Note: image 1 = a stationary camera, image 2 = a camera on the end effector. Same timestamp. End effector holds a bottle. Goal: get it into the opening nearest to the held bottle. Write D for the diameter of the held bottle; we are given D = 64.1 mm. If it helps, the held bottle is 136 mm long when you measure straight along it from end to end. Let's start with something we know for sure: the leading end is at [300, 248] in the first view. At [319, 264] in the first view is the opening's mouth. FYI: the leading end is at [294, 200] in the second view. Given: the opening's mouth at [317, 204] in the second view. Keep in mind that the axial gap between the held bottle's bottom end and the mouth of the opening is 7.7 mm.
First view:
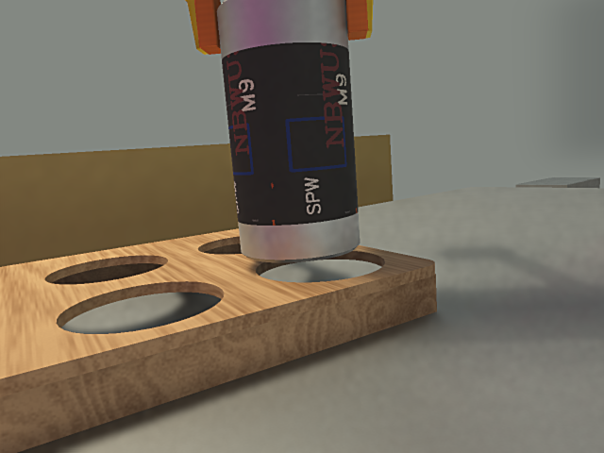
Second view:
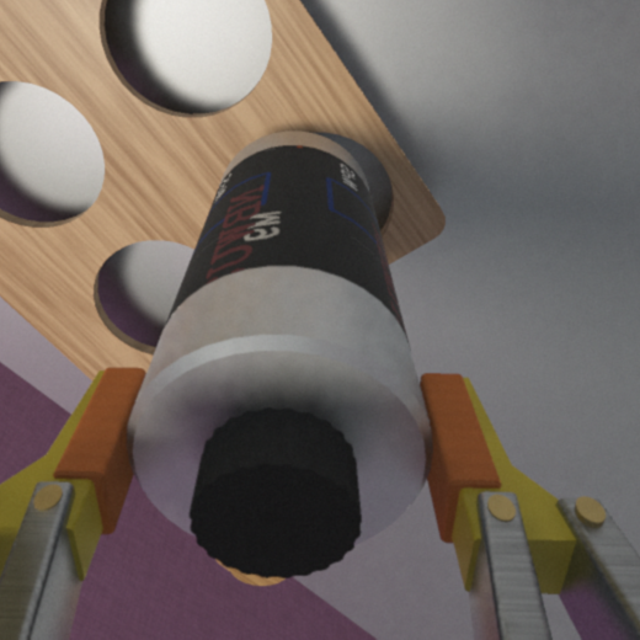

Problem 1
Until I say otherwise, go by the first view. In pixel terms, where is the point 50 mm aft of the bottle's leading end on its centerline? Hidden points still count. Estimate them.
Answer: [293, 155]
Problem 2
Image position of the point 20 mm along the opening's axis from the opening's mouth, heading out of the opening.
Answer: [317, 227]
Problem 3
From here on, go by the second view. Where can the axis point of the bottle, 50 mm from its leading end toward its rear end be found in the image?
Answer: [290, 265]
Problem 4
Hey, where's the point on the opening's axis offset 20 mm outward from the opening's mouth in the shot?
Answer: [317, 226]
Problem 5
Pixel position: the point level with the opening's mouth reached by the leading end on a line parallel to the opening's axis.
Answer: [294, 192]
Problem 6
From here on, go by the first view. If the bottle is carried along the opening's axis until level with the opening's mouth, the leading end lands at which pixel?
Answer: [301, 262]
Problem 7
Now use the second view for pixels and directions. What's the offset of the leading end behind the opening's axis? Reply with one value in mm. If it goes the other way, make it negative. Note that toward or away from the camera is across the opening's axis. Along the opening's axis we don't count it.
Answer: -5.7
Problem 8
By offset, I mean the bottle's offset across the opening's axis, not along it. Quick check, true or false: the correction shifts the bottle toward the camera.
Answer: False
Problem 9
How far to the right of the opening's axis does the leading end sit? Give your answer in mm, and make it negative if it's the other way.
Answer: -10.0
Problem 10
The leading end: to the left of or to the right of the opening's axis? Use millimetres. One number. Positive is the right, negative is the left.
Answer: -10.0
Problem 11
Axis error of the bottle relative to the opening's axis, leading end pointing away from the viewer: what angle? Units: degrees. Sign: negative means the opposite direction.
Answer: -0.5
